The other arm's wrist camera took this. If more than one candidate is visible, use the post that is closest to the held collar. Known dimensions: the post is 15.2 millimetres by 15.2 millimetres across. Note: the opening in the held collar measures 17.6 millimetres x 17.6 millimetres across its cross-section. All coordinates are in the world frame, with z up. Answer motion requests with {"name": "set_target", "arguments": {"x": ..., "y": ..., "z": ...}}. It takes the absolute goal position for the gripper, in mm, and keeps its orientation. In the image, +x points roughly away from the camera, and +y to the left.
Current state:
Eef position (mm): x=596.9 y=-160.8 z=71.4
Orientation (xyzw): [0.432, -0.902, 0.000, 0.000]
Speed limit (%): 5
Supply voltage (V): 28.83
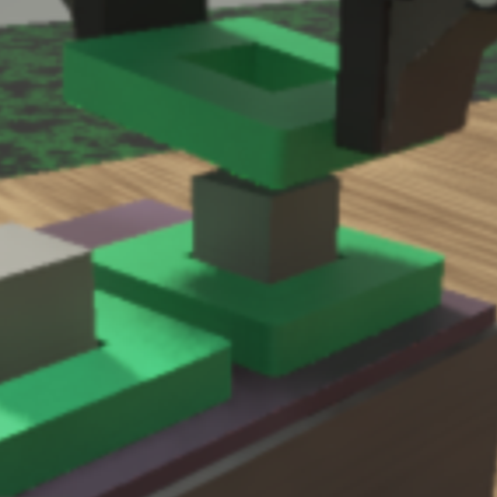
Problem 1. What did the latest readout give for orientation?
[0.432, -0.902, 0.000, 0.000]
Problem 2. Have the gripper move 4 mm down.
{"name": "set_target", "arguments": {"x": 596.9, "y": -160.8, "z": 67.4}}
